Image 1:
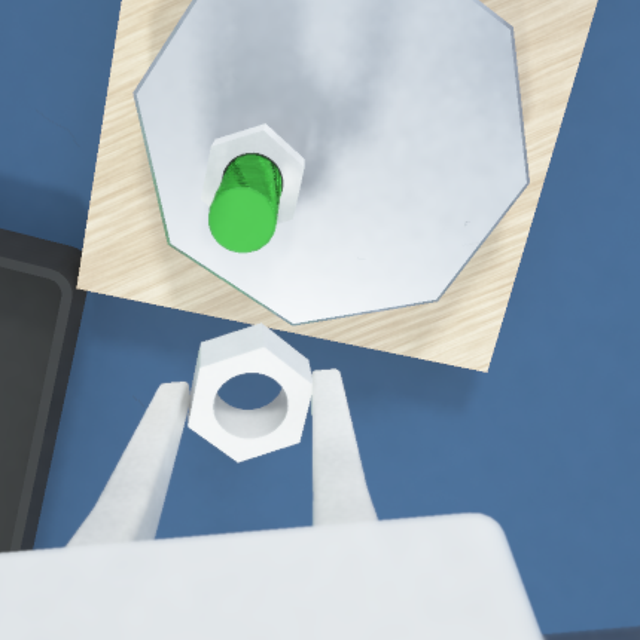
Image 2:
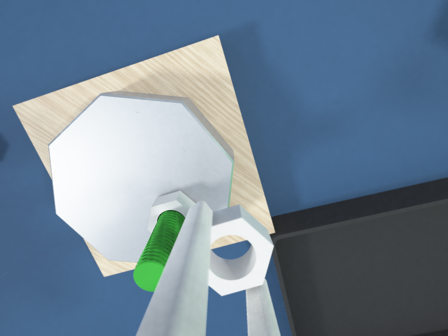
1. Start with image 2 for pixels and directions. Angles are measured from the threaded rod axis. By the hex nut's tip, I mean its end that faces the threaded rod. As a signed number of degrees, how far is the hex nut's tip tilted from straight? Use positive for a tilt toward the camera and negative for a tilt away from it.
-7°
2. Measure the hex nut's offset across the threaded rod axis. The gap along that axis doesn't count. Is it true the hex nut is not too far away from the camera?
Yes
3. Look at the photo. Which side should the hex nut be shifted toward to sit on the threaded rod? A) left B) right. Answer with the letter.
A
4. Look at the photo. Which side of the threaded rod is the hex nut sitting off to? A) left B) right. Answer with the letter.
B
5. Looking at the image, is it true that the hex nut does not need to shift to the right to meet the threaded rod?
Yes
